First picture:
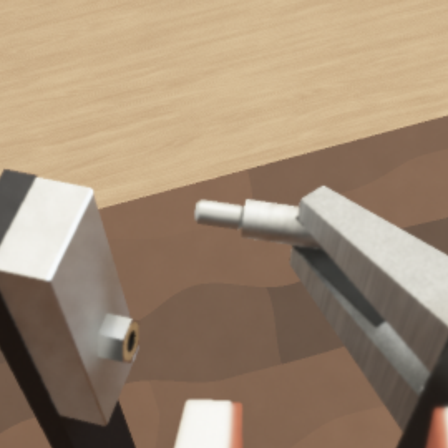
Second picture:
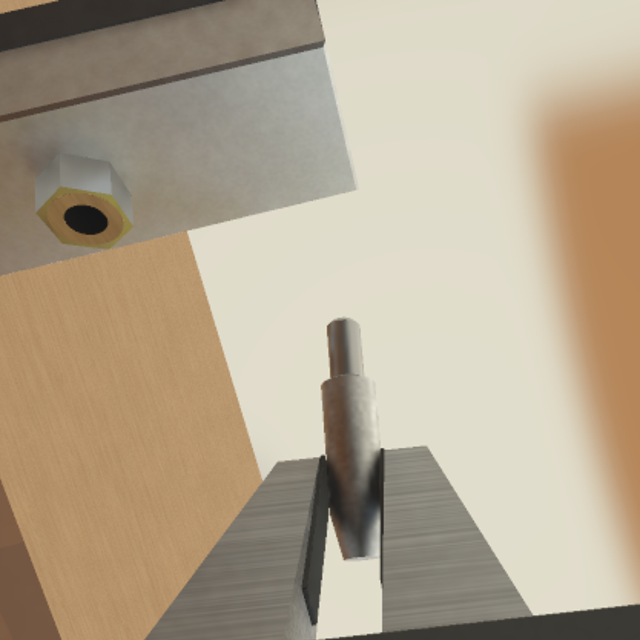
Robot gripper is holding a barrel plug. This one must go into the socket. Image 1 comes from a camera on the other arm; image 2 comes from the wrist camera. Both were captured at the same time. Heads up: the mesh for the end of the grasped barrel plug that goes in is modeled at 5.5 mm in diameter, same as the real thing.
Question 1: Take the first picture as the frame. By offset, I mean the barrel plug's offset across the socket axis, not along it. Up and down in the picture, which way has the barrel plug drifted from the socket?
Up

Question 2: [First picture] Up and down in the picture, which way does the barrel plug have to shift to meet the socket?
Down

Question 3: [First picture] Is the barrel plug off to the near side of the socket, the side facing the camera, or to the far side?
near

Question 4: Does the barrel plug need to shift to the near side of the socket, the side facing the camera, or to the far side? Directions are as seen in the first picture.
far

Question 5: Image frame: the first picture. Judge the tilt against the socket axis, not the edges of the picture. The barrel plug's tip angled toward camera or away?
toward

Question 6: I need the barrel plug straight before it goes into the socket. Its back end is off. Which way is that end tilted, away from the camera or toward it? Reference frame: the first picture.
Away from the camera.

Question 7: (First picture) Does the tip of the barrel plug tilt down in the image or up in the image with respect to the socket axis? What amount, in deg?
down, 4°
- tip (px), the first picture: [195, 211]
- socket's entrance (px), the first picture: [131, 341]
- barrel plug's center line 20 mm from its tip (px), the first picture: [282, 224]
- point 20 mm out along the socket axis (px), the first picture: [207, 358]
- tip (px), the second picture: [343, 322]
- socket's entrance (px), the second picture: [86, 220]
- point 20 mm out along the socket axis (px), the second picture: [90, 330]
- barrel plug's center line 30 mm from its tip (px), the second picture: [357, 500]
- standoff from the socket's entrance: 14.6 mm
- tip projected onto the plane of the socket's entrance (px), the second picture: [327, 255]
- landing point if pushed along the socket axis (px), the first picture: [135, 199]

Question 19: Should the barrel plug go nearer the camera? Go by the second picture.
Yes
